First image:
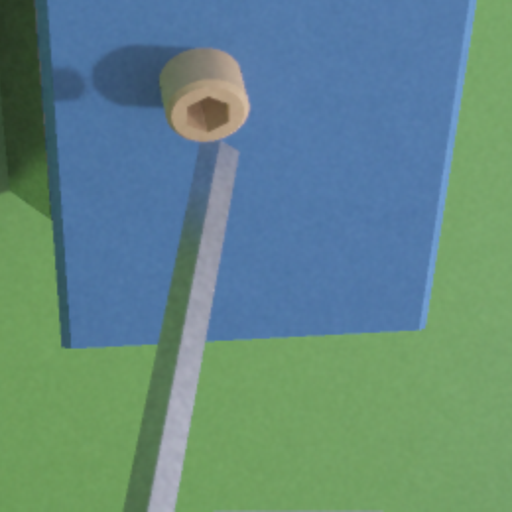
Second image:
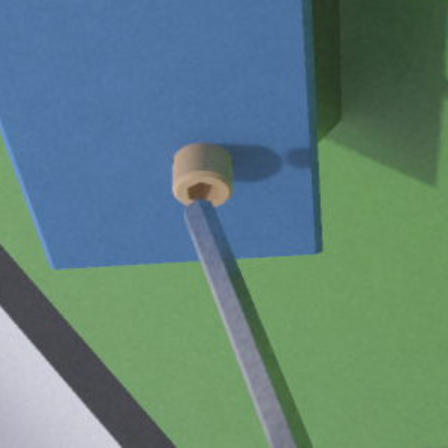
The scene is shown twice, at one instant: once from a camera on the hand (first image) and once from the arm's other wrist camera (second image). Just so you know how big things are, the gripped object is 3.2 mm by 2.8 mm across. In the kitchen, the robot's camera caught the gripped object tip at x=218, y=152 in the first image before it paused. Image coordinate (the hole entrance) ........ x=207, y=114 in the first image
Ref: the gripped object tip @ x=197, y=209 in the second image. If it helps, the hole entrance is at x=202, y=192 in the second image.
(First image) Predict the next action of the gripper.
Tilt the gripped object's back end 18 deg to the right and 4 deg toward the viewer, pivoting on its leading end. Roll it 5 deg anticlockwise, as seen from its back end. Shift the gripped object 1.2 mm toward the viewer. Then slide it straight in.
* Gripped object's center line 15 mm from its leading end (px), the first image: x=183, y=332
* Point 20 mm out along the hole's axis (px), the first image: x=258, y=338
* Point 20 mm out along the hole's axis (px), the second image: x=201, y=382
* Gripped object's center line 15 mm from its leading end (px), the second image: x=245, y=330
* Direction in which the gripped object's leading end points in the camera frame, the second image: [-0.29, -0.53, 0.80]
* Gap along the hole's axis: 2.8 mm
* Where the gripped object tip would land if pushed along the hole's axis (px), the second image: x=197, y=186
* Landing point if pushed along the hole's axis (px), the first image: x=212, y=125
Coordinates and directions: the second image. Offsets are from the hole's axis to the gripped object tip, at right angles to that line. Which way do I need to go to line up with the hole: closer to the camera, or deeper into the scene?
Deeper into the scene.
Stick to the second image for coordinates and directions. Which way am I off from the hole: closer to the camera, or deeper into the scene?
Closer to the camera.
